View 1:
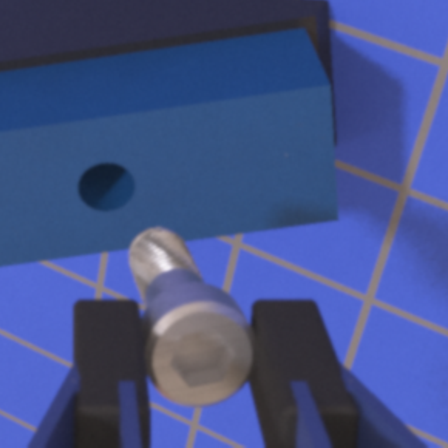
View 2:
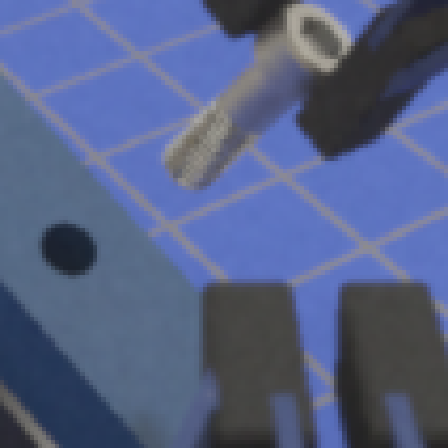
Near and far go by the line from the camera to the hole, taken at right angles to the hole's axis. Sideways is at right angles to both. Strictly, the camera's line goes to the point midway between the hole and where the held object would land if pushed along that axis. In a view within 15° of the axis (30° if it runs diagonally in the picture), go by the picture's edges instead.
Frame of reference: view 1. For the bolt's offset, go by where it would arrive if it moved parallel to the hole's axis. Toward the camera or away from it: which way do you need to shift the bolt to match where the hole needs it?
Away
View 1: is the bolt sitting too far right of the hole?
yes
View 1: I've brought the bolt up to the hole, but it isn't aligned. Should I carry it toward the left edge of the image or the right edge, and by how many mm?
The left edge, 6.0 mm
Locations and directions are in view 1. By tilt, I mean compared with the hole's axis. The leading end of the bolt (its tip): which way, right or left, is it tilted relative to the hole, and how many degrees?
Left, 5.4°
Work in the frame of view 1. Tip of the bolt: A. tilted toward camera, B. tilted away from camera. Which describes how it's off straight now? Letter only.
B
